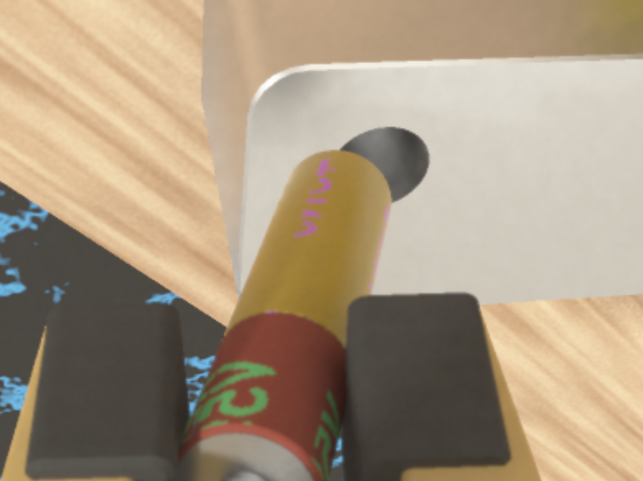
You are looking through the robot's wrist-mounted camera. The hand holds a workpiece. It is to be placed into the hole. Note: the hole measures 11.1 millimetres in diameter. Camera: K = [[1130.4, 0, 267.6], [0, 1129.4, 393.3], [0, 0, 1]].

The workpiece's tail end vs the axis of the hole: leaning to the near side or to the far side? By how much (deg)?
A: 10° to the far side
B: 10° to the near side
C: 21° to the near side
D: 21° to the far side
C

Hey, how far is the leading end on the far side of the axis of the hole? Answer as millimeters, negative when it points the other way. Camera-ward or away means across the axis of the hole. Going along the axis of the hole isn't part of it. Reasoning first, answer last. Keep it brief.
Leading end at (337, 198), hole at (379, 168)
Gap along the axis ≈ 11.3 mm
Pushed straight in, it lands at (317, 126)
Its miss has a component of 59.5 px to the near side
Scale that way ≈ 7.25 px/mm
Offset = 59.5 / 7.25 = 8.2 mm
Final answer: -8.2

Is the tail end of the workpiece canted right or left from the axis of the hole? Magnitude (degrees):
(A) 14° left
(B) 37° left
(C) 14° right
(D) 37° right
A
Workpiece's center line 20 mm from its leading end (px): (304, 304)
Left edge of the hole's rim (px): (331, 184)
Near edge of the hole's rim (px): (368, 130)
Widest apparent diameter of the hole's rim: 103 px
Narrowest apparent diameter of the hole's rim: 76 px
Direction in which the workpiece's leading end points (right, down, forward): [0.19, -0.58, 0.80]
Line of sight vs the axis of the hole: 42°
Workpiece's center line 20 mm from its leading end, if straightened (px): (381, 352)
